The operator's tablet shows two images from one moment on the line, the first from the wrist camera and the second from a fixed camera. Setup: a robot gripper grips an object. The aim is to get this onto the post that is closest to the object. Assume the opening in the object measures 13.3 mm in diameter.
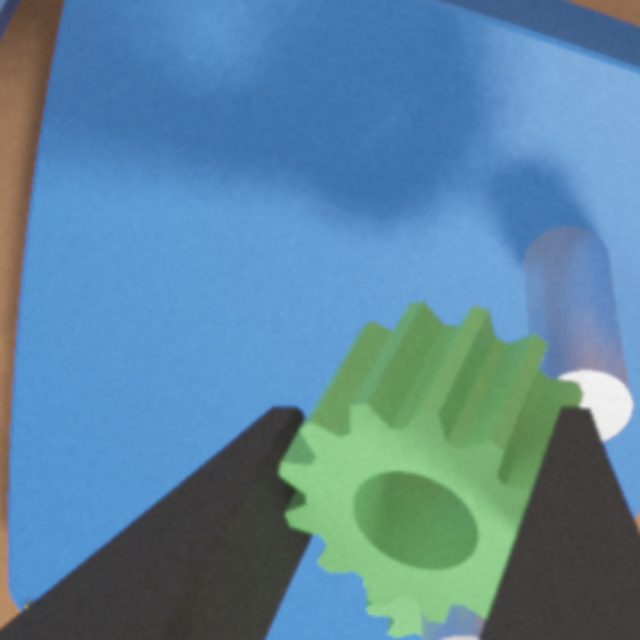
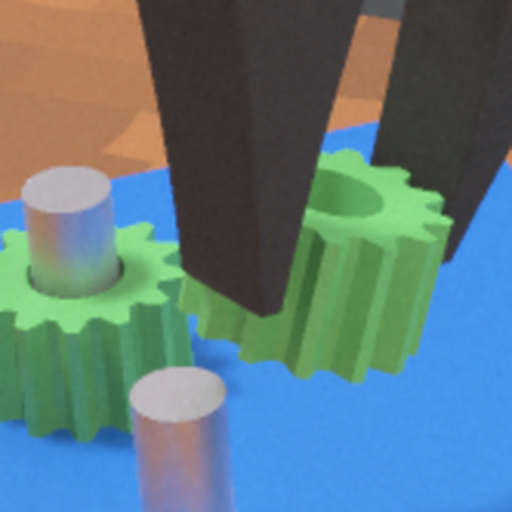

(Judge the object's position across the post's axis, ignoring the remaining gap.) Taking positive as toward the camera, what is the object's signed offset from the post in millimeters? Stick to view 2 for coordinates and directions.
-3.0 mm
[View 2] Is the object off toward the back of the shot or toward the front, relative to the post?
Toward the back
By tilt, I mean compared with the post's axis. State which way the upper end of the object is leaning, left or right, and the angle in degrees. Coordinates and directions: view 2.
Right, 16 degrees
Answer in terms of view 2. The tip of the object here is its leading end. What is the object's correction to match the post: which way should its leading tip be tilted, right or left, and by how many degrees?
Right, 16 degrees
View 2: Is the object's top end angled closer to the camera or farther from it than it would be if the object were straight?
It's angled farther from the camera.
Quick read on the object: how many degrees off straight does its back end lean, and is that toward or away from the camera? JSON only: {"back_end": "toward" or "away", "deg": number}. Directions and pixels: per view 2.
{"back_end": "away", "deg": 8}
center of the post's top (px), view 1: (582, 409)
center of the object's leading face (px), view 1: (462, 413)
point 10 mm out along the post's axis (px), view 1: (590, 470)
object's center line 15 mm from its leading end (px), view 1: (420, 508)
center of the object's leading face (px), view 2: (297, 324)
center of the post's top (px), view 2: (178, 393)
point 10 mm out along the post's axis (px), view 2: (171, 322)
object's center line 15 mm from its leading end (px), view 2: (325, 207)
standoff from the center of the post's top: 6.5 mm
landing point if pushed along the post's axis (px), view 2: (300, 370)
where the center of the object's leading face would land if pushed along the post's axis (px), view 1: (461, 374)
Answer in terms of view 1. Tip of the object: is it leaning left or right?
Right.
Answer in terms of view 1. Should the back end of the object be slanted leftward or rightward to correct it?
It should be slanted rightward.
